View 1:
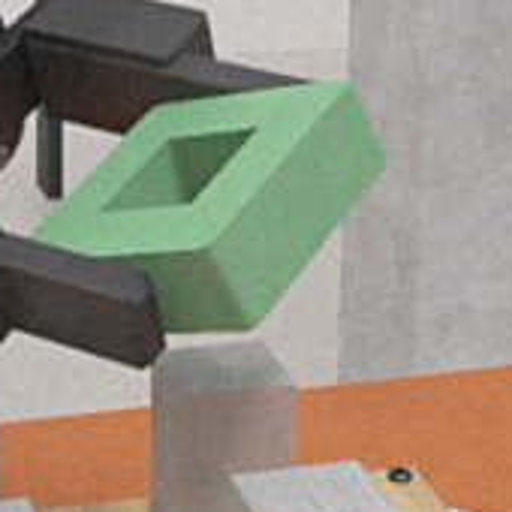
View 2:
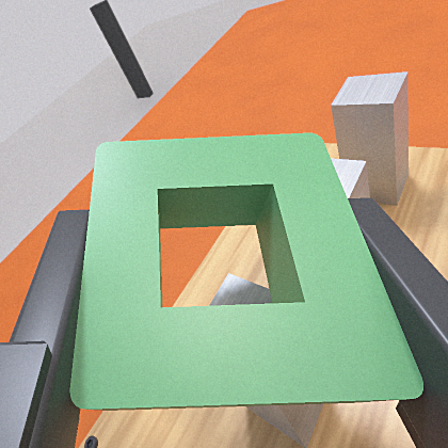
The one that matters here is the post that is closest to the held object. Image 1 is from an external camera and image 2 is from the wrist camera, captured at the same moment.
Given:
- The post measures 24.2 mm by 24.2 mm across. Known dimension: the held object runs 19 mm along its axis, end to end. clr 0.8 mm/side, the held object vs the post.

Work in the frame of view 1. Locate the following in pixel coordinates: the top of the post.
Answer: [222, 367]
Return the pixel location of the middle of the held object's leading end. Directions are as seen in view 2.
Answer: [213, 273]
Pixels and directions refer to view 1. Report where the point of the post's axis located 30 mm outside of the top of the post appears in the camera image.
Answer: [224, 227]
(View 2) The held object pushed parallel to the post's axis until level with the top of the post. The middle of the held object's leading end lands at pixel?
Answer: [242, 322]
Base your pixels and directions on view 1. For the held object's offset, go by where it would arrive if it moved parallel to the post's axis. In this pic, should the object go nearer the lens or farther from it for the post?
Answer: Nearer
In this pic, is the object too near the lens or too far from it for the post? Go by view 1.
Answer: Too far
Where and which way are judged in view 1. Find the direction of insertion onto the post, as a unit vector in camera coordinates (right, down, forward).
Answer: [-0.02, 0.96, 0.26]
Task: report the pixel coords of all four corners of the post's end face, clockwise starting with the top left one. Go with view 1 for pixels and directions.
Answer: [150, 350], [261, 340], [296, 384], [179, 396]
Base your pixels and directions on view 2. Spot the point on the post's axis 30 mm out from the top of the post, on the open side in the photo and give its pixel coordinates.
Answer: [208, 259]
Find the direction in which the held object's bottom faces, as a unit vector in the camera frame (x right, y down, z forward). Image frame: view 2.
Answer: [0.04, 0.57, 0.82]
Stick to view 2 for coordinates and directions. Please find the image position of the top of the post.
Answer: [243, 319]
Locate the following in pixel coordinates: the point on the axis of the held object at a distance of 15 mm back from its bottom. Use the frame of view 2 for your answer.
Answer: [220, 248]
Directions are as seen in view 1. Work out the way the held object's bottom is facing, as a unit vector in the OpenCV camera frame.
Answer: [0.43, 0.82, 0.37]
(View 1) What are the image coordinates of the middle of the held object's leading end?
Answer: [221, 248]
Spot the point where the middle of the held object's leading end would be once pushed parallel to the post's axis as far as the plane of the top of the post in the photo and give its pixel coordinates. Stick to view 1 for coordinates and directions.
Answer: [219, 365]
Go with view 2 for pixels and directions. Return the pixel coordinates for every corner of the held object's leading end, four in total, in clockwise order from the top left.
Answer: [109, 186], [296, 178], [368, 402], [92, 411]
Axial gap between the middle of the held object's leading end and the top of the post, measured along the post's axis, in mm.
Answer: 25.3 mm
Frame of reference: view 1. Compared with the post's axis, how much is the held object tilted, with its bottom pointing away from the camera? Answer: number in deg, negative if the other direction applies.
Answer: +9
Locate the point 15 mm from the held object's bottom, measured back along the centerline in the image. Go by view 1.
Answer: [188, 188]
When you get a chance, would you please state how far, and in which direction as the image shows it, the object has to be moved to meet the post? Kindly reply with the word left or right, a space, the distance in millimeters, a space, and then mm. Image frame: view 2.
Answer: right 0.6 mm
